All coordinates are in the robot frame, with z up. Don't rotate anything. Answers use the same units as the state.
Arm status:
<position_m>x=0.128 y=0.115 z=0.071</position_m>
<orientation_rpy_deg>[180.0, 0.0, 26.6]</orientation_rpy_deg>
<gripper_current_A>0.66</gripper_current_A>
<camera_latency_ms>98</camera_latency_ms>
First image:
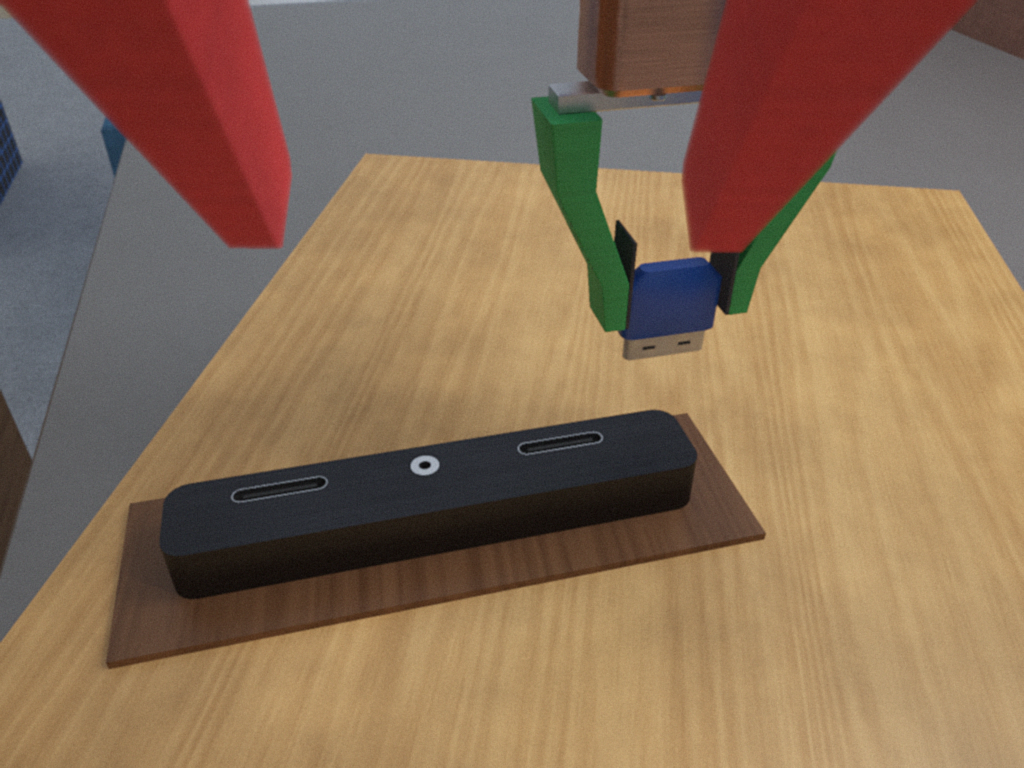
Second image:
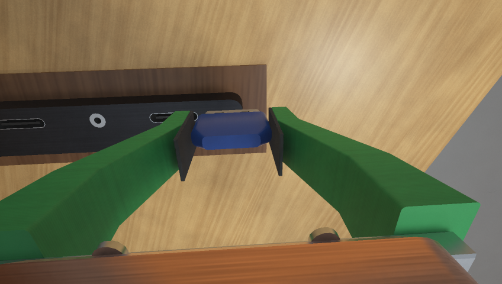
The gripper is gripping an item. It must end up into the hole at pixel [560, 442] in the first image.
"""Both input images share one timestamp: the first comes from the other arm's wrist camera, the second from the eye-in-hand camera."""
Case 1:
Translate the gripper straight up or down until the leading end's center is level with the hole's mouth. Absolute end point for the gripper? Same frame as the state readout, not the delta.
x=0.128 y=0.115 z=0.043
